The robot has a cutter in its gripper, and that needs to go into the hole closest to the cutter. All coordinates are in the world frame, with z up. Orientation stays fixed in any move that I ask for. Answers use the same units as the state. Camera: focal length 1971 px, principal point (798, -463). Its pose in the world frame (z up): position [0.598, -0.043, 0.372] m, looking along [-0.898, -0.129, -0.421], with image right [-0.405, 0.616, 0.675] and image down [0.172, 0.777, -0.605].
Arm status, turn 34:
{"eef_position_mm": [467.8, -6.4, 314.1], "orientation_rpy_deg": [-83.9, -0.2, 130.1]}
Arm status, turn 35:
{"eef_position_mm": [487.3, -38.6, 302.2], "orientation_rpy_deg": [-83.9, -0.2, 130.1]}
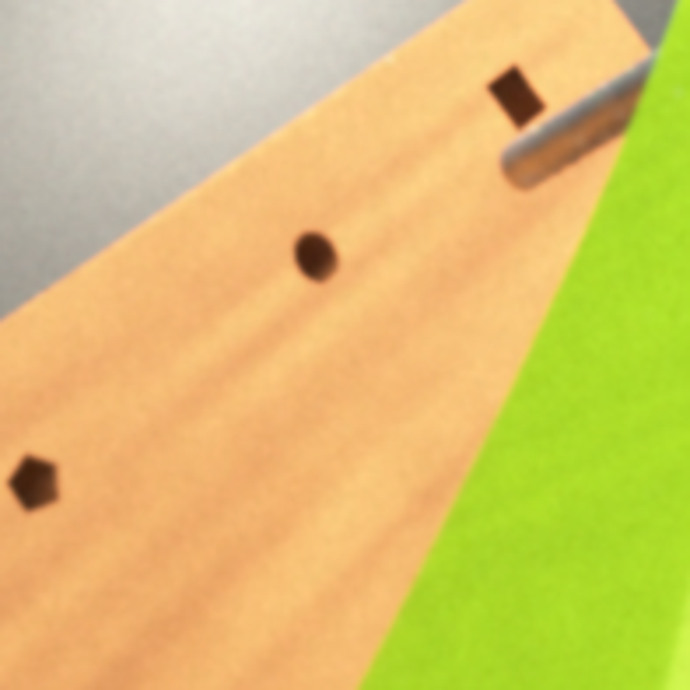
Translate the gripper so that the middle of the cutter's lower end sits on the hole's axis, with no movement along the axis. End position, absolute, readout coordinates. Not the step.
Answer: [490.6, -42.5, 302.2]

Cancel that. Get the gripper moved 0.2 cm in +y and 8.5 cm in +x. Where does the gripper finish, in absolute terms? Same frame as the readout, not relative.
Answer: [572.3, -36.6, 302.2]
